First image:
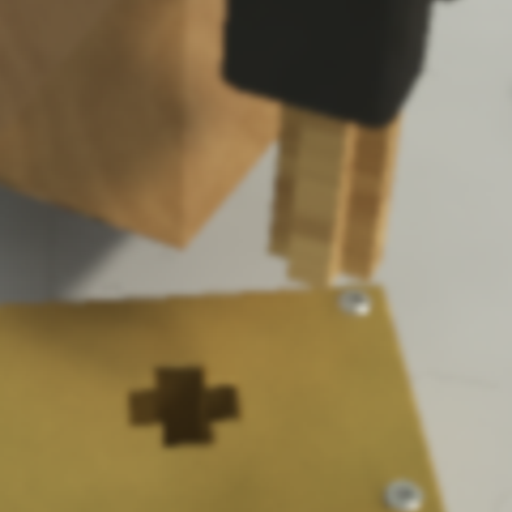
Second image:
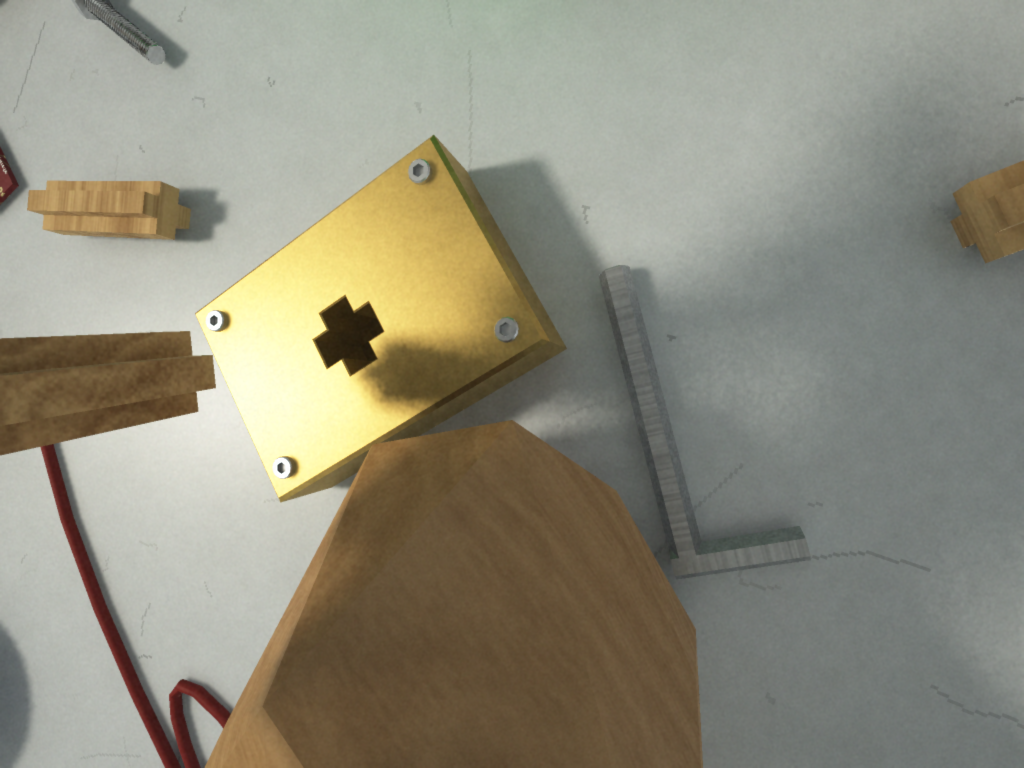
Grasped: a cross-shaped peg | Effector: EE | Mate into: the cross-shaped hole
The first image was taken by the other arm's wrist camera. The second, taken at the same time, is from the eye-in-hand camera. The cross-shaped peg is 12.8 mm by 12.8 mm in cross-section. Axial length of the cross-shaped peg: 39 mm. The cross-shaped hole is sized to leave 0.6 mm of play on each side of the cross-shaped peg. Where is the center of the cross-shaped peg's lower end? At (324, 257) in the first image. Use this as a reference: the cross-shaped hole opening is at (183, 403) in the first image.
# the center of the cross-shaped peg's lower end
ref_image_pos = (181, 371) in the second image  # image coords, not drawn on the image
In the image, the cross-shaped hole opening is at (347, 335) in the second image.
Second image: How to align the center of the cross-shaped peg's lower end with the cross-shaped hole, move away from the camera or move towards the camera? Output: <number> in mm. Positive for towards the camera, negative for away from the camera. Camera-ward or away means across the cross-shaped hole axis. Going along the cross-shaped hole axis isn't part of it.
13.6
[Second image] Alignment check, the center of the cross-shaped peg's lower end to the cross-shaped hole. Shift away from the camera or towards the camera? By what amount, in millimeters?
13.6 mm towards
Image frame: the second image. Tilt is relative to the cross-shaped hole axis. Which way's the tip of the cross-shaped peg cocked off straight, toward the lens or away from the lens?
Away
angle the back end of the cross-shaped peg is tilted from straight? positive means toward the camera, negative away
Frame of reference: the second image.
+2.1°
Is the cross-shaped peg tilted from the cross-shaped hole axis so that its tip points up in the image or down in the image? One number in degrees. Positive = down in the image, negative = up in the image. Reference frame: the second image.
-7.9
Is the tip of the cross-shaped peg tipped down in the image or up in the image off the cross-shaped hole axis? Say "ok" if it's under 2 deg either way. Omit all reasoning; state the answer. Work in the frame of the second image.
Up
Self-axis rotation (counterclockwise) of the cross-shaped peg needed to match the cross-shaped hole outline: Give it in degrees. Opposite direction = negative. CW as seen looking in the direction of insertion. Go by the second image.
29.8
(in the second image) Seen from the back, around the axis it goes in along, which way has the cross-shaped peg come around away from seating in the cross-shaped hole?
Clockwise
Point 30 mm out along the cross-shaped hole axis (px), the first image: (188, 225)
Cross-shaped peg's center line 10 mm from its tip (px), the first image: (333, 184)
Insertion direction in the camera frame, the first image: [0.05, 0.79, 0.62]
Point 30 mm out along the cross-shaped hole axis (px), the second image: (225, 314)
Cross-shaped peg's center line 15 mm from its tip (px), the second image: (84, 384)
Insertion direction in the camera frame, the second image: [0.27, 0.01, 0.96]
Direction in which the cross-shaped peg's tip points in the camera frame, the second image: [0.25, -0.13, 0.96]
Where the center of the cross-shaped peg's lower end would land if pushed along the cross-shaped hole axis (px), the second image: (284, 375)
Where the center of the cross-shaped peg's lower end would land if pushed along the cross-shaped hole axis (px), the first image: (309, 397)
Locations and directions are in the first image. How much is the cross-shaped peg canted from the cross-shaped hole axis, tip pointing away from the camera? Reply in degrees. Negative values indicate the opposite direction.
-8.1
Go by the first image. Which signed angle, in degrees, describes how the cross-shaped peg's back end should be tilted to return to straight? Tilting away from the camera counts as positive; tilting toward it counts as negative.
-8.1°
